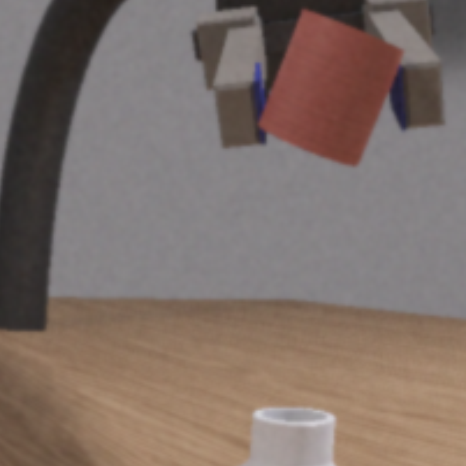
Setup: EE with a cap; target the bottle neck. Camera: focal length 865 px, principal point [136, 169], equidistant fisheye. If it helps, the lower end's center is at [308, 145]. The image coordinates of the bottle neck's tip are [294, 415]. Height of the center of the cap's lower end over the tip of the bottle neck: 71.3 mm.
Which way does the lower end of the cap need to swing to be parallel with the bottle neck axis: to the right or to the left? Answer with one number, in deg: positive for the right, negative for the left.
20.8
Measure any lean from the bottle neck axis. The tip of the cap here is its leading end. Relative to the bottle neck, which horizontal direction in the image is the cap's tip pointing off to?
Left
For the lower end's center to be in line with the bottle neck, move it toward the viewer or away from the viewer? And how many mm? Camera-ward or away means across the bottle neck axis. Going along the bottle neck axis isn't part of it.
Can't tell exactly from this view: probably between 2.0 mm toward and 12.0 mm away. A closer look or another angle would help.
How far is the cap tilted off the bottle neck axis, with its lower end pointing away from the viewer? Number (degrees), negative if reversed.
13.5
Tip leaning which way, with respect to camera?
Away from the camera.
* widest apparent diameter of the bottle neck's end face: 79 px
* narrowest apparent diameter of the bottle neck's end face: 15 px
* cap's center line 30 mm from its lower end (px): [351, 36]
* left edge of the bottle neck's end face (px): [254, 413]
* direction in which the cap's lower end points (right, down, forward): [-0.35, 0.91, 0.21]
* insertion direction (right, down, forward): [-0.04, 1.00, -0.08]
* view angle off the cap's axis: 83.6°
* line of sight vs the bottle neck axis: 78.9°
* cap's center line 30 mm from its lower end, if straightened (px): [310, 31]
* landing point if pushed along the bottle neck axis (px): [296, 421]
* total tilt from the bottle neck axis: 24.6°
